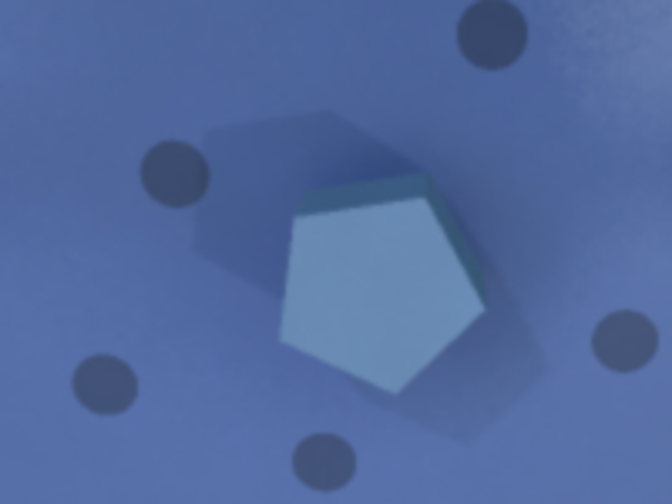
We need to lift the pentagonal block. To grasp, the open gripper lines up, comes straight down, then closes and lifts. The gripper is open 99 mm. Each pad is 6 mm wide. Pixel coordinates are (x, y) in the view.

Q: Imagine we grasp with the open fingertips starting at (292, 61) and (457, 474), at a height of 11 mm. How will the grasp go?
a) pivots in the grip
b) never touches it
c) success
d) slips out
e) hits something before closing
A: c
